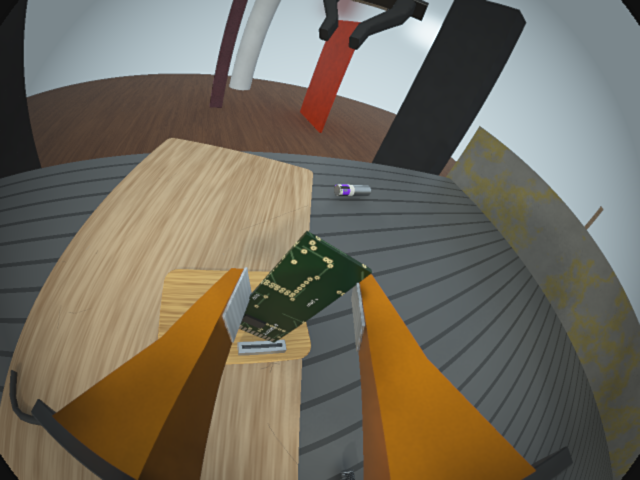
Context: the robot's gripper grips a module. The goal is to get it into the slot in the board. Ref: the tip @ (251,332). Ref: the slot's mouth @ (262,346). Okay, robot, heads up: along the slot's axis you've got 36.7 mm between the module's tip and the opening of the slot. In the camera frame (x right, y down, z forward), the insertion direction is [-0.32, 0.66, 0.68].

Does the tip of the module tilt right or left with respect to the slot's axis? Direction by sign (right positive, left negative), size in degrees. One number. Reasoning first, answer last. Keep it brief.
Tip at (251,332)
50 mm back along its center line: (314,277)
If it were straight, that would be at (267,271)
The difference has a component of 47.7 px right
At about 3.34 px/mm, that's 47.7 / 3.34 = 14.3 mm
Its back end leans asin(14.3 / 50) = 17° that way, so its tip points left
Final answer: -17
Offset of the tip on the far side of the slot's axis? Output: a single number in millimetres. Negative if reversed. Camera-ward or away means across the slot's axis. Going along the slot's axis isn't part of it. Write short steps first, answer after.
Tip at (251,332), slot at (262,346)
Gap along the axis ≈ 36.7 mm
Pushed straight in, it lands at (246,353)
Its miss has a component of 12.1 px towards the camera
Scale that way ≈ 1.53 px/mm
Offset = 12.1 / 1.53 = 7.9 mm
Final answer: -7.9
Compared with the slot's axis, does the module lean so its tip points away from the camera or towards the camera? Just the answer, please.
towards
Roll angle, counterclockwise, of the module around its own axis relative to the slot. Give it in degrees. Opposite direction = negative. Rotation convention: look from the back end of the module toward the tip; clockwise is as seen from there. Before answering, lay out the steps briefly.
Across its tip, its midline runs from (227,322) to (274,341)
Matched to the slot, that would run from (226,330) to (274,334)
So it's rolled about 19° clockwise
Final answer: -19
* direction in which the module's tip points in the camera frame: [-0.59, 0.61, 0.52]
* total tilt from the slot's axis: 18 degrees
